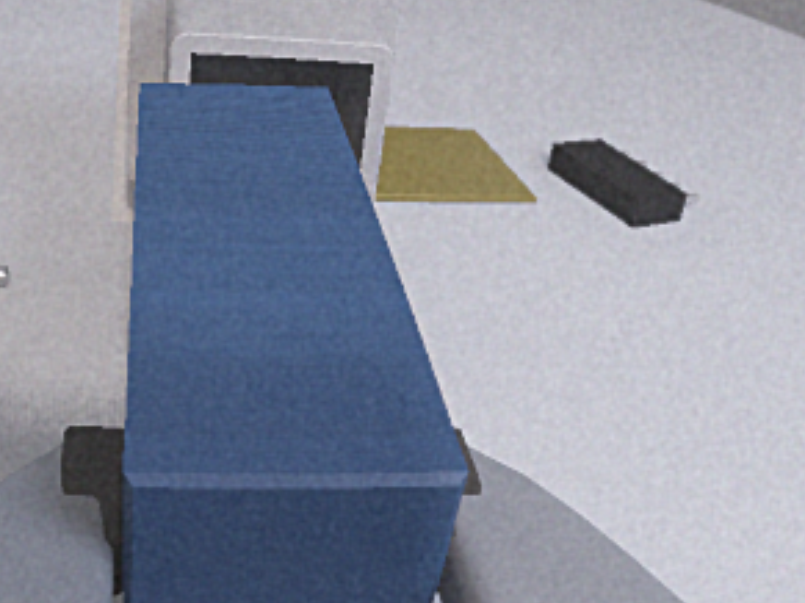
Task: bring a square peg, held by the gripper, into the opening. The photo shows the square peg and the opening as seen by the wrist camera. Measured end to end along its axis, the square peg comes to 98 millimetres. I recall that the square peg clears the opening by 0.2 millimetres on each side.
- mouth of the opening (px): (275, 143)
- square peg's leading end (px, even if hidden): (229, 167)
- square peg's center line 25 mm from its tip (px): (238, 237)
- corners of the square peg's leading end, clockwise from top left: (144, 86), (321, 90), (306, 244), (142, 241)
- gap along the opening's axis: 6.1 mm
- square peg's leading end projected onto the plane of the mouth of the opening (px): (227, 154)
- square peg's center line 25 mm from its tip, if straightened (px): (239, 233)
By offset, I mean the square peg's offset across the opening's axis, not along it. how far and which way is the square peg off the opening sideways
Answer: 8.9 mm left
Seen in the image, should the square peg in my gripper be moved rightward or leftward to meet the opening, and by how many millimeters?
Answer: Rightward, 8.9 mm
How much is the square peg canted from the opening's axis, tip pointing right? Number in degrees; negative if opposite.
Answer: 0
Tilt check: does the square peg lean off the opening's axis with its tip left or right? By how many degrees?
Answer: 0 degrees
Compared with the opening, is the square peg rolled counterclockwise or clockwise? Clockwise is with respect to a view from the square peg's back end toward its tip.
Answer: counterclockwise
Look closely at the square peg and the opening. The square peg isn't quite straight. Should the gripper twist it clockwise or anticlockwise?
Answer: clockwise
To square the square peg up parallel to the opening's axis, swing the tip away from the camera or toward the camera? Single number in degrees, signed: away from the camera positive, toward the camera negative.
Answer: 2
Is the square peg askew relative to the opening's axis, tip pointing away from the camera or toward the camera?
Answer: toward
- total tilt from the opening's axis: 2 degrees
